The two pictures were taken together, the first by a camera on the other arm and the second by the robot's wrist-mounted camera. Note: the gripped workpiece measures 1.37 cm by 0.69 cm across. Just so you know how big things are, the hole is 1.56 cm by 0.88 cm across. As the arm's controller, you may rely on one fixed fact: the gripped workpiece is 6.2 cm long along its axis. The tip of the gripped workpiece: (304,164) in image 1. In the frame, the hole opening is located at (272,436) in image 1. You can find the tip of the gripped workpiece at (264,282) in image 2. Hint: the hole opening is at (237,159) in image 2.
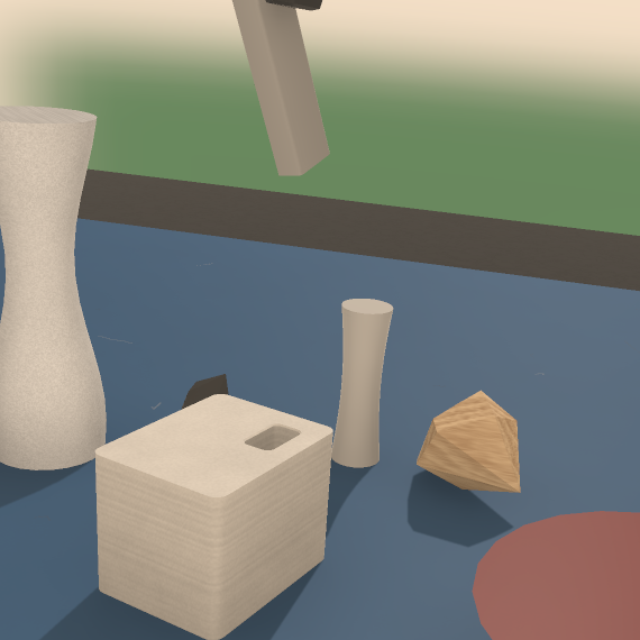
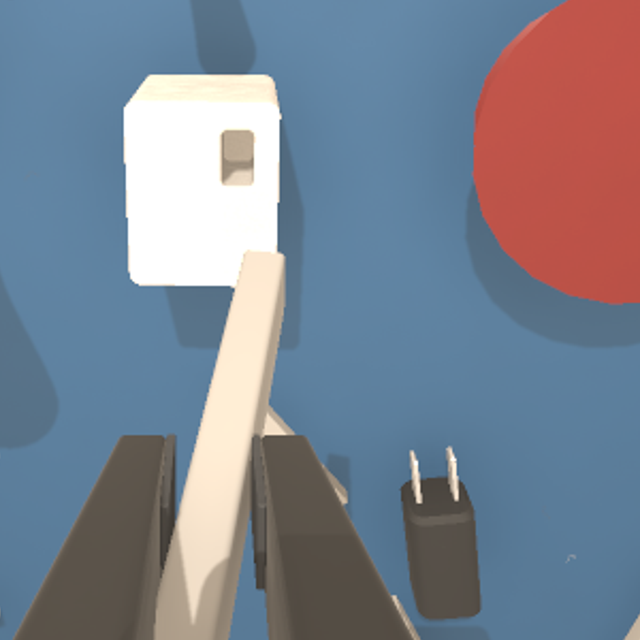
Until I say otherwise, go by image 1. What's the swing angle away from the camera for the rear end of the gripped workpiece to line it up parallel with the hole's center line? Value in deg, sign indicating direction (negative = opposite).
9.4
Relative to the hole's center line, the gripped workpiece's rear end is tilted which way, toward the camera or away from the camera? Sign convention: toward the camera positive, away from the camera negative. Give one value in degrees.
9.4
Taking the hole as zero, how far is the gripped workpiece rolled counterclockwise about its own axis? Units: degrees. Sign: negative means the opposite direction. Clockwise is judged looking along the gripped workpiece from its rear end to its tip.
0.0
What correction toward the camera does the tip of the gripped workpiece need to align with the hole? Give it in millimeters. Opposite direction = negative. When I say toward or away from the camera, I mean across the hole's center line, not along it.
-3.3
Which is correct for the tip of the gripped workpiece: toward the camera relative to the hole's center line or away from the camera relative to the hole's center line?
toward
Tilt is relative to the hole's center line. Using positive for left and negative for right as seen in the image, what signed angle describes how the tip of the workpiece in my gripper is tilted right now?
-16.8°
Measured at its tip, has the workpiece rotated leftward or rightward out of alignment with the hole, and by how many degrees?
Rightward, 16.8°
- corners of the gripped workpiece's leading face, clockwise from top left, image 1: (277,175), (307,153), (331,152), (301,175)
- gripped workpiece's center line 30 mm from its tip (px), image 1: (272,35)
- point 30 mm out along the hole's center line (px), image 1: (277,330)
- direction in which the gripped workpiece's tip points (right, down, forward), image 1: [0.20, 0.82, 0.53]
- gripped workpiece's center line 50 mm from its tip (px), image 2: (202,578)
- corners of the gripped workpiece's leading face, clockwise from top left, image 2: (243,249), (285,253), (284,313), (244,309)
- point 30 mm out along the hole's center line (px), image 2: (235,197)
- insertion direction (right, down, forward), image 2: [0.05, -0.30, 0.95]
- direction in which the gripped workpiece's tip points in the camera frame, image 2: [0.20, -0.56, 0.81]
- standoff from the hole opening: 72.8 mm
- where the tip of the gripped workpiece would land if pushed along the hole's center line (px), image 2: (258,160)
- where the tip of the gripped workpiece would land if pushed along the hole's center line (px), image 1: (289,442)
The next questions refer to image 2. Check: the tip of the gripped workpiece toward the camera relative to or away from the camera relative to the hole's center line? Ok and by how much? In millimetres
away, 0.2 mm
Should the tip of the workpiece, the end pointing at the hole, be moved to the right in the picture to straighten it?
No
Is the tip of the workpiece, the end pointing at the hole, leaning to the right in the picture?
Yes
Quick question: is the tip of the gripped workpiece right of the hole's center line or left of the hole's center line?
right
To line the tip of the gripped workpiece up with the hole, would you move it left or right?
left
